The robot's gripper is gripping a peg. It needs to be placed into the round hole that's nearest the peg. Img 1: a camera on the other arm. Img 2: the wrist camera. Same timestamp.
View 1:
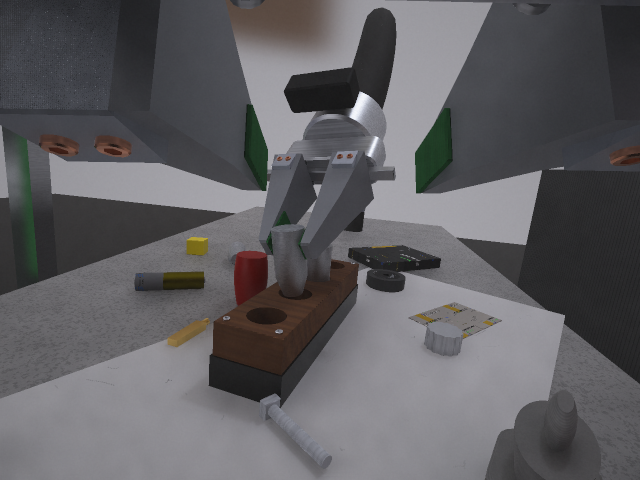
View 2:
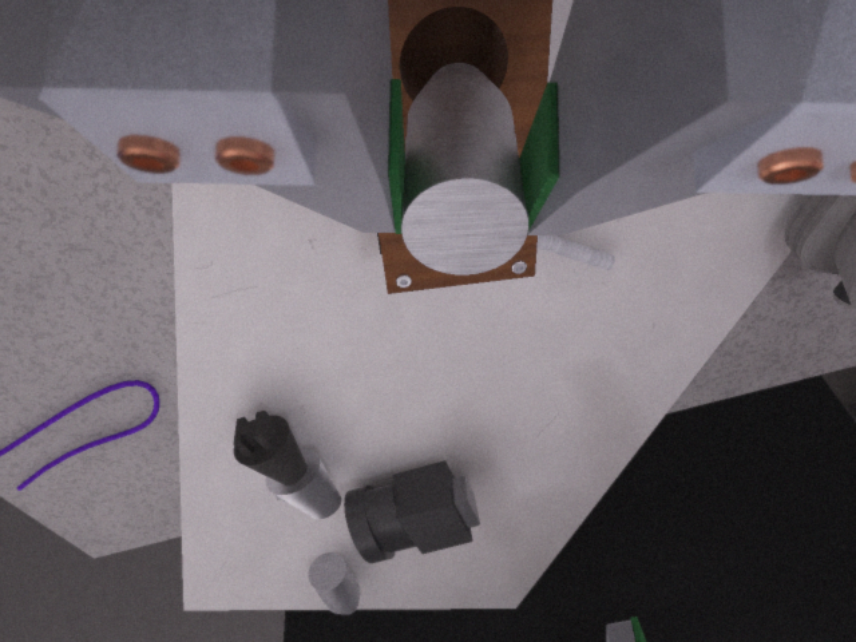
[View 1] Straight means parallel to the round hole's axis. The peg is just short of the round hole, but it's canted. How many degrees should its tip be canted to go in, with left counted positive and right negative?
+8.3°
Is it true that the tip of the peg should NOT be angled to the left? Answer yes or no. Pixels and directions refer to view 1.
no
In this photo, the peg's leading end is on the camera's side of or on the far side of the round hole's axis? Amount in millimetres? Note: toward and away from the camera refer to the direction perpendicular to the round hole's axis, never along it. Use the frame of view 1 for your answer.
5 mm to the camera's side
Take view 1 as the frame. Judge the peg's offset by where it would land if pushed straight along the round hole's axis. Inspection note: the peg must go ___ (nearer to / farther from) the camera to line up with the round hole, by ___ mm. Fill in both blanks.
Farther from, 5 mm
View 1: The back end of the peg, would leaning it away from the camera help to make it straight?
Yes
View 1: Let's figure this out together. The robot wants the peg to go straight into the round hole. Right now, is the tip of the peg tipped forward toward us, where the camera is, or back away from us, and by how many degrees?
Back away from us, 2.5 degrees.
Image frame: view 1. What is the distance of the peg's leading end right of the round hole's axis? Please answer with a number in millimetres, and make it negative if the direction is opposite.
-2
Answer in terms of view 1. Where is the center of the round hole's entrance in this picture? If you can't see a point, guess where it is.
(295, 293)
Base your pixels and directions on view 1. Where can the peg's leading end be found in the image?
(293, 293)
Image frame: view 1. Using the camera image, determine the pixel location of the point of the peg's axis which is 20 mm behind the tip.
(290, 267)
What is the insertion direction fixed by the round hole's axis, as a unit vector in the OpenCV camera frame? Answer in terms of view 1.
[-0.09, 0.97, 0.21]
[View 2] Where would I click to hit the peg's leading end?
(458, 92)
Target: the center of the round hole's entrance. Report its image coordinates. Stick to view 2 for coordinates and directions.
(454, 64)
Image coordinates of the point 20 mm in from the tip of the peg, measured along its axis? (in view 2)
(460, 139)
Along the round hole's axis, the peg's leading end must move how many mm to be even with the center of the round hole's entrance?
2 mm
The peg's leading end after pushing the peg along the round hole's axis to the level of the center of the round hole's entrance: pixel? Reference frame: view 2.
(456, 88)
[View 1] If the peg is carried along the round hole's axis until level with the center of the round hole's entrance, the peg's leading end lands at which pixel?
(292, 295)
